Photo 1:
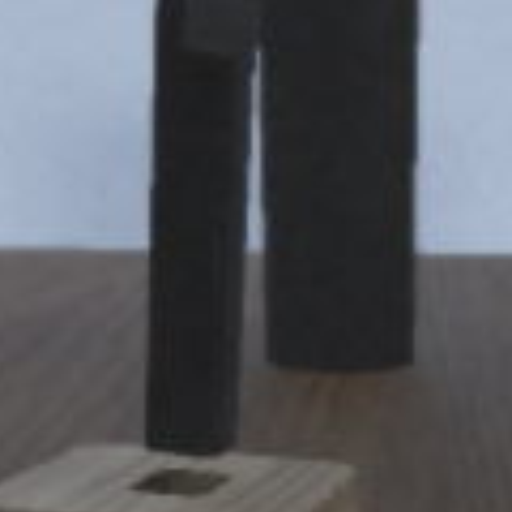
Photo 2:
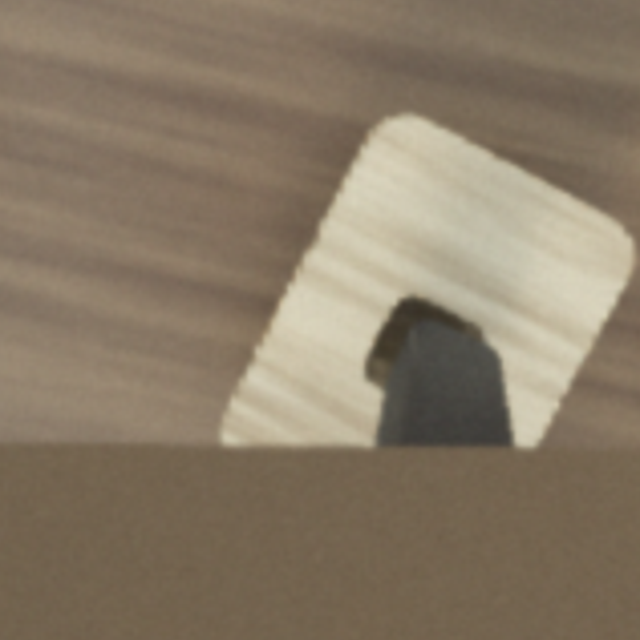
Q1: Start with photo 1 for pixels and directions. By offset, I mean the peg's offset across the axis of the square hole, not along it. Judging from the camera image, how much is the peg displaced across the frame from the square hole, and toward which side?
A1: 2 mm toward the right
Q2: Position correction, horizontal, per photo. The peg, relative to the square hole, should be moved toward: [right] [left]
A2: Left
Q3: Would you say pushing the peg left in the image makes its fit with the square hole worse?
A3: No
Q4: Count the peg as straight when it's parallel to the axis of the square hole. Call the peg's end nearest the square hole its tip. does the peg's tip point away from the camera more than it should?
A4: yes
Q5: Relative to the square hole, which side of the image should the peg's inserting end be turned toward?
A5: Right
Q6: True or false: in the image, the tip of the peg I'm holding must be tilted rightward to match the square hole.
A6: True
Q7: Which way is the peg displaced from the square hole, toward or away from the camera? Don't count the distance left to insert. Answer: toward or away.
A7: away
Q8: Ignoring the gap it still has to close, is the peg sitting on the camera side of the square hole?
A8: No
